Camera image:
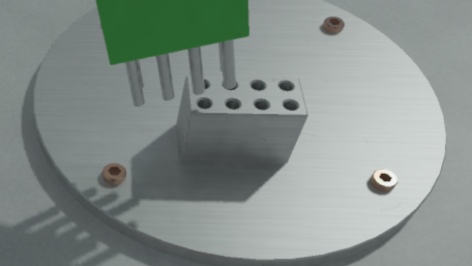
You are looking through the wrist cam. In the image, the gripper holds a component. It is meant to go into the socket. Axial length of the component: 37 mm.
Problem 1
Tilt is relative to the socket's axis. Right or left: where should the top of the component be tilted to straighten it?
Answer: right
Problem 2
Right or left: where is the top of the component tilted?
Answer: left
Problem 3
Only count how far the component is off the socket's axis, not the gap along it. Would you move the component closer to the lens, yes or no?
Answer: No
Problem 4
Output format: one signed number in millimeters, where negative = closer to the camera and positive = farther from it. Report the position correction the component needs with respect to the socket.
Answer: 6.1
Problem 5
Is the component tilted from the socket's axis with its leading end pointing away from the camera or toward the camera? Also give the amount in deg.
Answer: 4 degrees toward
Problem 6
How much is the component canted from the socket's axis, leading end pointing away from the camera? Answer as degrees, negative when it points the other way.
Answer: -4
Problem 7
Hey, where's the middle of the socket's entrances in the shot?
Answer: (245, 94)
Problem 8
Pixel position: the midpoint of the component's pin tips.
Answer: (182, 86)
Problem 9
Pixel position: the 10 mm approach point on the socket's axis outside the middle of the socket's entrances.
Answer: (260, 46)
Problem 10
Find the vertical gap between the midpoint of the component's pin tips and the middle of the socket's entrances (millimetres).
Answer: 4.1
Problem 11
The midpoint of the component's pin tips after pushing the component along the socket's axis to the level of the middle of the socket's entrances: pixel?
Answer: (178, 104)
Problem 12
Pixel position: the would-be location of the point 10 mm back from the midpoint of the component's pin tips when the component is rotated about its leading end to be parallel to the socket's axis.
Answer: (192, 35)
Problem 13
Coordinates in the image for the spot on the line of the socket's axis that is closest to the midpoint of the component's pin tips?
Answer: (251, 75)
